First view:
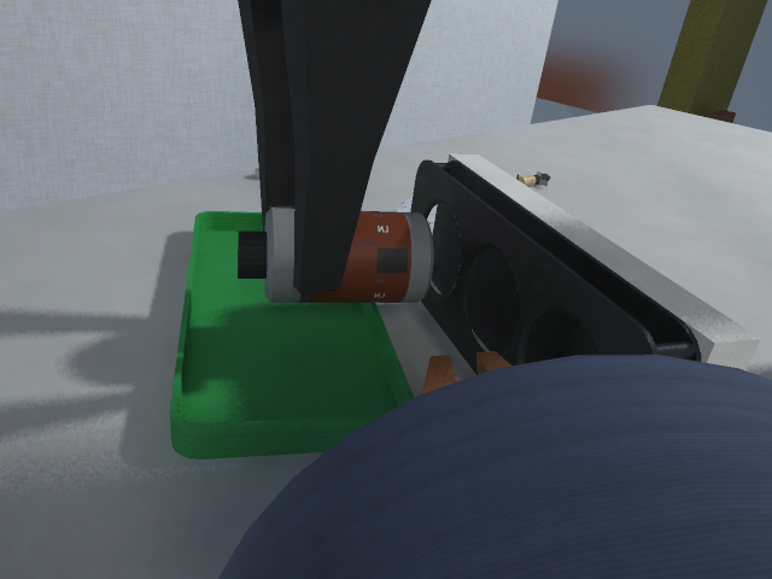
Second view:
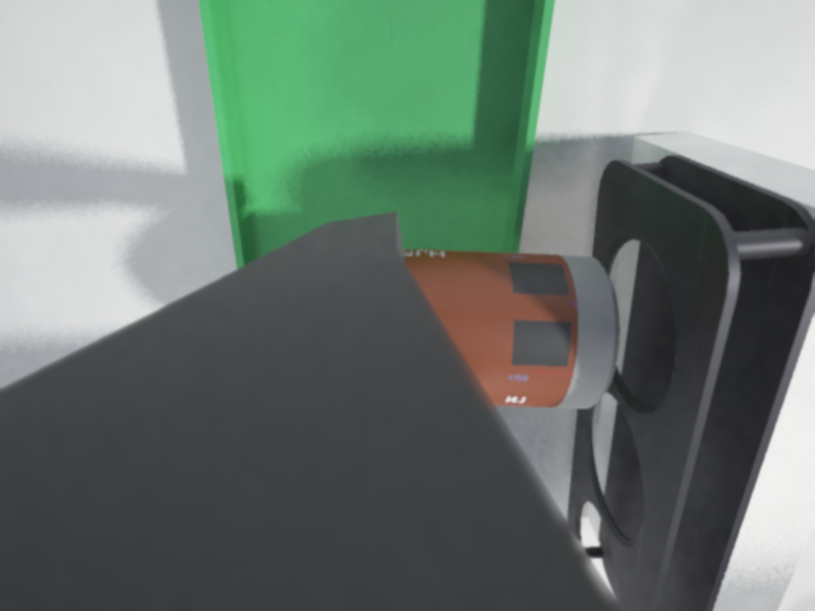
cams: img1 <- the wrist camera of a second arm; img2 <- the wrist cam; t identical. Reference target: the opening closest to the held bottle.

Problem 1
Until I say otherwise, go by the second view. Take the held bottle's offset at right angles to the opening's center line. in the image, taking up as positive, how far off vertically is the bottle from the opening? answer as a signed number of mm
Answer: -1.8 mm
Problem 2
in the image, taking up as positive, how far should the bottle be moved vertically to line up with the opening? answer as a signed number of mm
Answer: +1.8 mm
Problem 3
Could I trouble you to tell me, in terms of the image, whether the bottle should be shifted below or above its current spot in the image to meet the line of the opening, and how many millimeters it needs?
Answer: Above, 1.8 mm
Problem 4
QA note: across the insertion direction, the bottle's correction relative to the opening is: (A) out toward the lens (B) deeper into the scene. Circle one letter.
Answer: A
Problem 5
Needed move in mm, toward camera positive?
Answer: 4.0 mm
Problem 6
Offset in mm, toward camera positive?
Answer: -4.0 mm
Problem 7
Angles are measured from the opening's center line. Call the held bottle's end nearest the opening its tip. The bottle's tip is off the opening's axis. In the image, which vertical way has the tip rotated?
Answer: Down
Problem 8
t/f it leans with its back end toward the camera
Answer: true
